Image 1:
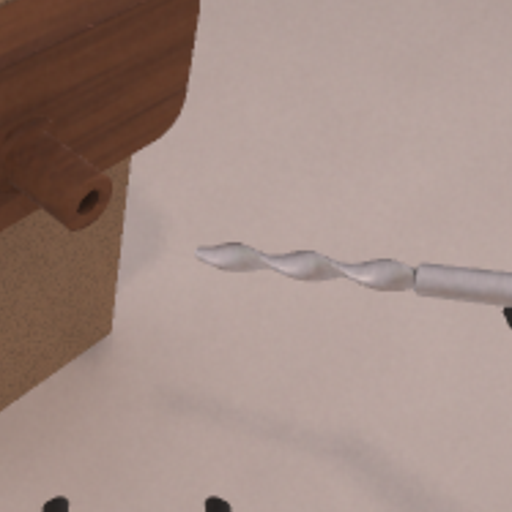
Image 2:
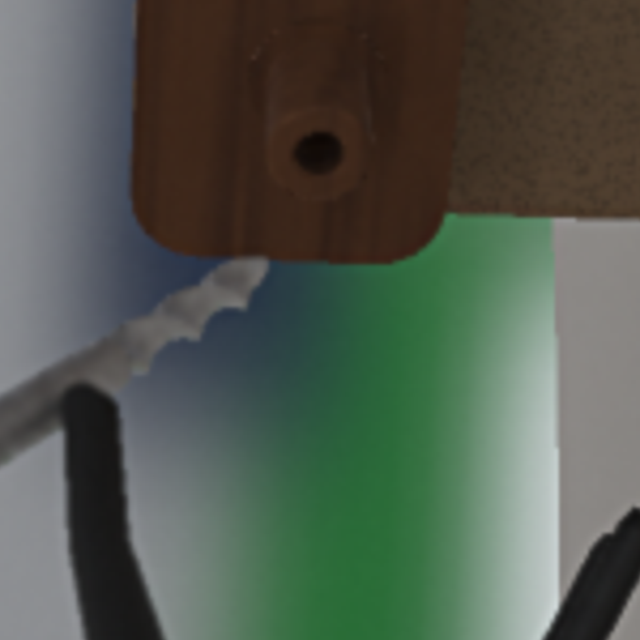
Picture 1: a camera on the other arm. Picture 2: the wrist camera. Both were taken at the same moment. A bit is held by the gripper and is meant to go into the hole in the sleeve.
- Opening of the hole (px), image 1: [90, 204]
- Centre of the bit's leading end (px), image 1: [201, 253]
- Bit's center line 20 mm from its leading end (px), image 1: [327, 268]
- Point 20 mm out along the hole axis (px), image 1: [176, 270]
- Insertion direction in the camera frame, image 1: [-0.71, -0.56, 0.42]
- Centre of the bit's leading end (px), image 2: [251, 275]
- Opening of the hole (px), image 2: [319, 155]
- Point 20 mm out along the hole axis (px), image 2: [323, 258]
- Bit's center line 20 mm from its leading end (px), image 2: [168, 327]
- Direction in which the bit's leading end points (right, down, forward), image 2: [0.45, -0.07, 0.89]
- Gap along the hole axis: 23.8 mm
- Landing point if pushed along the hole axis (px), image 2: [253, 151]
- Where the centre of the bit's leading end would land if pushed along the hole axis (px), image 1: [93, 173]
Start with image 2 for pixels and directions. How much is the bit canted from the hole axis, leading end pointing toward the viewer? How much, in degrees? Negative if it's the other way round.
-19
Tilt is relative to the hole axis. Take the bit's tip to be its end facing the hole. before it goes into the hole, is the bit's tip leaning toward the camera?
no
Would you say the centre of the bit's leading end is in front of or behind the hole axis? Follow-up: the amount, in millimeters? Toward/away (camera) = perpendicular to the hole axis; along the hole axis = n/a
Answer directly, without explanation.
0.6 mm in front
